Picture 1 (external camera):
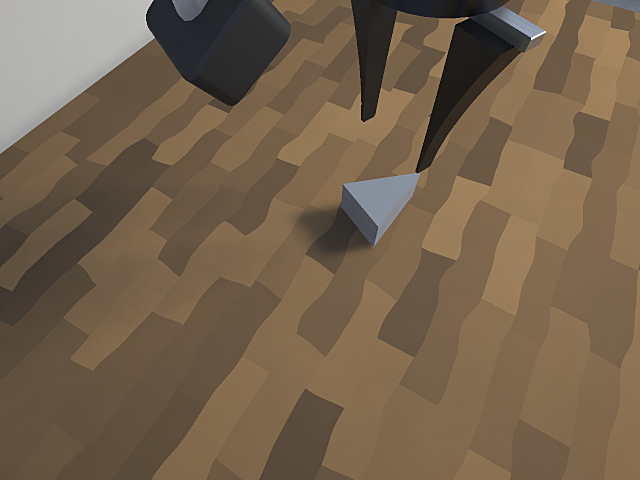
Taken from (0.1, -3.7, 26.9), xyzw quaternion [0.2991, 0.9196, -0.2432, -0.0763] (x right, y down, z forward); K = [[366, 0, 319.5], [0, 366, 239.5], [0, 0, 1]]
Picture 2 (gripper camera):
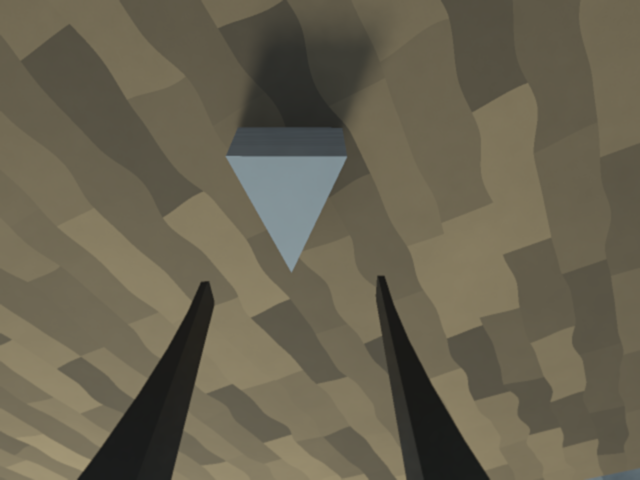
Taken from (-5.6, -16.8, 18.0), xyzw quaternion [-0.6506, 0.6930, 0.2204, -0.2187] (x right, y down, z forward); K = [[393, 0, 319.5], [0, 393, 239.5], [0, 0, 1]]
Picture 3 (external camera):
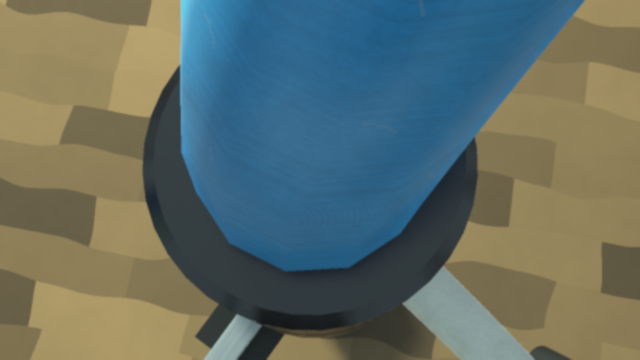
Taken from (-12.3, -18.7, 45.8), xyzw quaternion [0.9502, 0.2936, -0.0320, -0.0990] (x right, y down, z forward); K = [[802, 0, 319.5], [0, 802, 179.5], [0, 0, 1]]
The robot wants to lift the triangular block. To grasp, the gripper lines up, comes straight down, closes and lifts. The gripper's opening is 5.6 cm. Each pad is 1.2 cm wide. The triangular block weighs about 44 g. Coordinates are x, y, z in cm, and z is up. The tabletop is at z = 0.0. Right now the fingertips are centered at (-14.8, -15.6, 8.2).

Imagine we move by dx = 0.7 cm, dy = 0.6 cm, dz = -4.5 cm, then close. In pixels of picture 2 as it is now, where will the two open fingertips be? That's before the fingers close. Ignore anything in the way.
(215, 204) and (347, 200)

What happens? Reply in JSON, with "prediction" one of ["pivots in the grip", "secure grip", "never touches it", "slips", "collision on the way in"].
{"prediction": "never touches it"}

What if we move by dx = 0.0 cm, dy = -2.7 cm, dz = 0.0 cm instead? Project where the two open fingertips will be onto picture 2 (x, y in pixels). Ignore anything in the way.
(291, 286) and (456, 281)

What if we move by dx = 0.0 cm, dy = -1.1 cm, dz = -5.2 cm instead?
(260, 209) and (386, 204)

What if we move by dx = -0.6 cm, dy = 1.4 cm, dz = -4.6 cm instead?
(204, 230) and (330, 226)

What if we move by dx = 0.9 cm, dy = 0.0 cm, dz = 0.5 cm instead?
(202, 281) and (379, 275)
